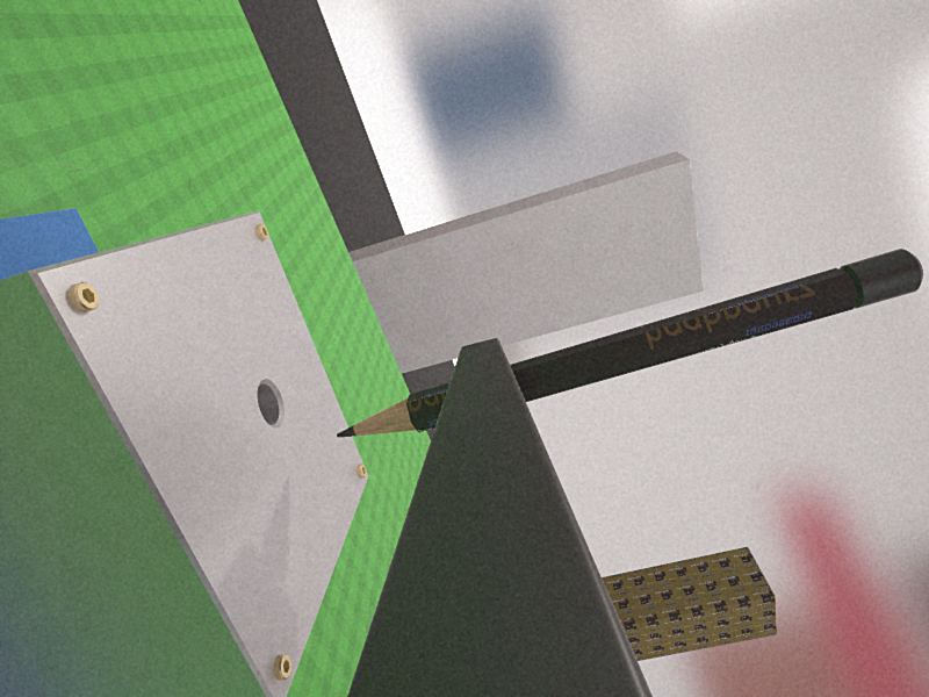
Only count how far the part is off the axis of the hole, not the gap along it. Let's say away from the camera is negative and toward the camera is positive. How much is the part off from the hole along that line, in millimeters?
-5.0 mm
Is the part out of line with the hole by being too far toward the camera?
No
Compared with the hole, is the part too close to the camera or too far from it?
Too far
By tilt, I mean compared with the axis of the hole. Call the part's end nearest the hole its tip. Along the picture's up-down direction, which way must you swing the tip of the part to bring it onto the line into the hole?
Upward
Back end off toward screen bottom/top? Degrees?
Toward screen top, 2°
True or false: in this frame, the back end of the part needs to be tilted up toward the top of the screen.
False
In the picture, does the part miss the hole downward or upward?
It misses downward in the picture.
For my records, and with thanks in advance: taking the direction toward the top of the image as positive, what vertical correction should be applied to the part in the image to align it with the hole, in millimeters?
+11.1 mm
